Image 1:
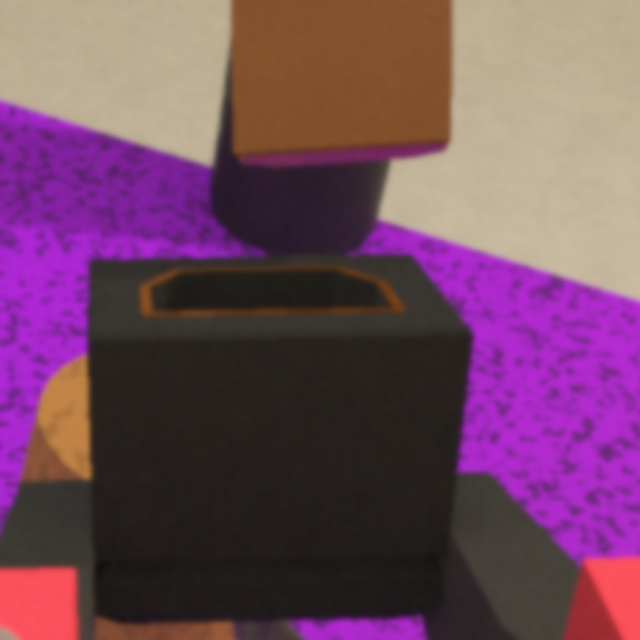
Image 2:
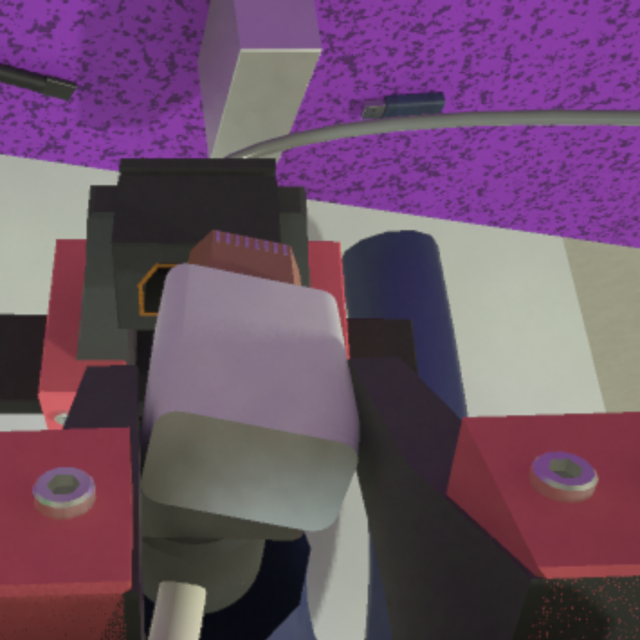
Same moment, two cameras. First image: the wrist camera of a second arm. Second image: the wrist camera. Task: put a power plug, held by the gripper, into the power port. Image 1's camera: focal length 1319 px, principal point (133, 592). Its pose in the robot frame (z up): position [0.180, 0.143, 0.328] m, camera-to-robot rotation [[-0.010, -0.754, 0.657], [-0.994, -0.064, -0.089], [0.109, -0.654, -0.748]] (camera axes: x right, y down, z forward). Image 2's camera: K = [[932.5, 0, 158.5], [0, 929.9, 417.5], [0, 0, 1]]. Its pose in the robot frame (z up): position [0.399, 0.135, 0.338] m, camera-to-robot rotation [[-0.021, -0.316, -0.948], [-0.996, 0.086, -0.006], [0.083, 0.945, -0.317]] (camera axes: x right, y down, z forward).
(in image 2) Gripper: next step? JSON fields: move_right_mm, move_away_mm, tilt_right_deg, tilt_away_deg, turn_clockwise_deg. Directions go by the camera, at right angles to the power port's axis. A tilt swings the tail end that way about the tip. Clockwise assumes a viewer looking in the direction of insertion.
{"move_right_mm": -7.5, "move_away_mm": 11.9, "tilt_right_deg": 1, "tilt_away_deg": 17, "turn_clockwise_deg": -11}
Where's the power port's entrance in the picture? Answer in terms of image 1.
(265, 289)
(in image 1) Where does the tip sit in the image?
(342, 156)
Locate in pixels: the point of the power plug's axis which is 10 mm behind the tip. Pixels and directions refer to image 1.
(341, 22)
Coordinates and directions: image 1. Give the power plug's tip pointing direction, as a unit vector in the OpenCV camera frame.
[0.04, 0.98, 0.21]
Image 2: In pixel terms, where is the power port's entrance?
(195, 290)
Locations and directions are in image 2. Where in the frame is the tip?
(243, 266)
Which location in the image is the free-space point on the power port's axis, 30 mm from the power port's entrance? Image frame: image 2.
(192, 437)
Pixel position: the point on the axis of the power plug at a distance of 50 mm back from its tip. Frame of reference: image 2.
(247, 472)
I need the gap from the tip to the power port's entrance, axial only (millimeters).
7 mm
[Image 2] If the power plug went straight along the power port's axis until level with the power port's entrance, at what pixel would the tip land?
(242, 234)
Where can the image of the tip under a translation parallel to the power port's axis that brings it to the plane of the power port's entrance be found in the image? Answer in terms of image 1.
(336, 246)
